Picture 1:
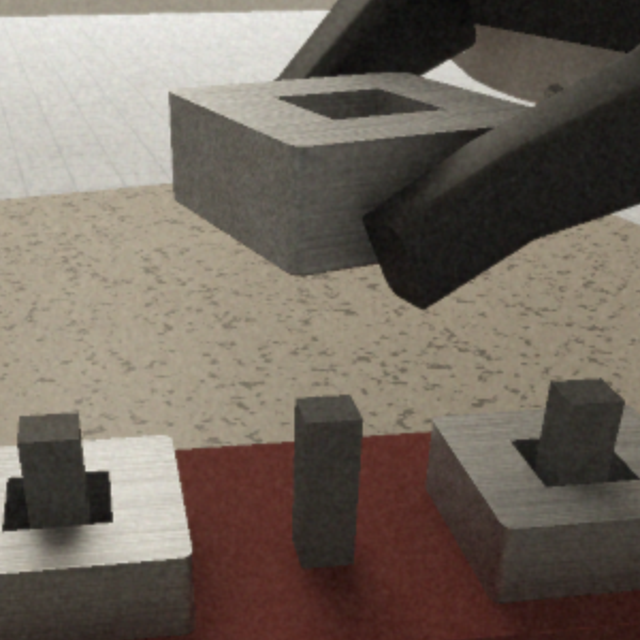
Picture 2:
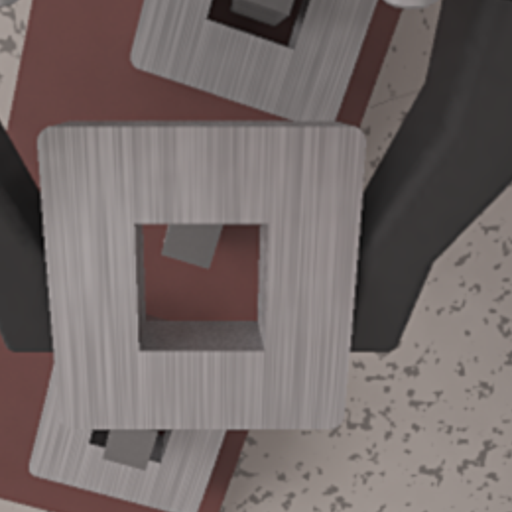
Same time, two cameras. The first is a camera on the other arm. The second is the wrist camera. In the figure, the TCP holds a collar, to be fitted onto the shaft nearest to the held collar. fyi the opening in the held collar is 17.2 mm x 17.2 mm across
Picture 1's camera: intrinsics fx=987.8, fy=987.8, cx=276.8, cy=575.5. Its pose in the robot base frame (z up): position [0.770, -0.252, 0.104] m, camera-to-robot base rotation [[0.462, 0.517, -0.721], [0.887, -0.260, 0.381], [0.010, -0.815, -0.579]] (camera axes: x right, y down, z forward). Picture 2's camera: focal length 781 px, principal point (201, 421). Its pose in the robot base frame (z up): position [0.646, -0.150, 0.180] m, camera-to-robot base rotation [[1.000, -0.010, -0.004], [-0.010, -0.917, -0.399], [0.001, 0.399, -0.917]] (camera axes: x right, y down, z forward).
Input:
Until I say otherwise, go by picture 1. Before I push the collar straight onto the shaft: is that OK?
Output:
Not yet. Roll the collar 17.2° clockwise, as seen from its tail end. Then push it straight on.

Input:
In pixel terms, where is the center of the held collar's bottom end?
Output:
(352, 216)

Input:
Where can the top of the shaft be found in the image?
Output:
(328, 408)

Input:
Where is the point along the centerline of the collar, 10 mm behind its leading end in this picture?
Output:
(355, 142)

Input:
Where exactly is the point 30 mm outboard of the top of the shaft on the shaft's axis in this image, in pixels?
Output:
(336, 219)

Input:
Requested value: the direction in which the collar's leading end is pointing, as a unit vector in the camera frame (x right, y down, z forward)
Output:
[-0.01, 0.82, 0.58]

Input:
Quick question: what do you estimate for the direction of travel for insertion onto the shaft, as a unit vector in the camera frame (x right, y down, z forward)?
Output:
[-0.01, 0.82, 0.58]

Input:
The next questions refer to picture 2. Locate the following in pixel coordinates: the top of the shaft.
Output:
(192, 237)

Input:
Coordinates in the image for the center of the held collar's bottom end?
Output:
(201, 265)

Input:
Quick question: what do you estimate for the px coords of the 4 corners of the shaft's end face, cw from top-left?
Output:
(175, 205), (224, 220), (208, 269), (161, 254)

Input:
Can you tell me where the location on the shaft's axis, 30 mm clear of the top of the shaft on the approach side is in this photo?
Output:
(190, 274)

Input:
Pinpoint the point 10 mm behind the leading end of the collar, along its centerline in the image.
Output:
(201, 280)

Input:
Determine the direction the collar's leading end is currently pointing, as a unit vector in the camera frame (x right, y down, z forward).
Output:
[0.00, -0.40, 0.92]

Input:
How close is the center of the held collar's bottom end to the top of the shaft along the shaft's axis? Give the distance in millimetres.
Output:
31 mm

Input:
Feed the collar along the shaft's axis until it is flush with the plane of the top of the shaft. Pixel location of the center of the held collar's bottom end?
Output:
(201, 229)

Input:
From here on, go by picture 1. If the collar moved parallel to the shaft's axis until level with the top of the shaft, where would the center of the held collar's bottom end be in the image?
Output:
(341, 410)

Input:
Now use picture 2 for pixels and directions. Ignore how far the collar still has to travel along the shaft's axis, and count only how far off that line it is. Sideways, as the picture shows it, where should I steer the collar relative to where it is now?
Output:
Further left

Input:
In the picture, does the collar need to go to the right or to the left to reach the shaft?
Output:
It needs to go to the left.
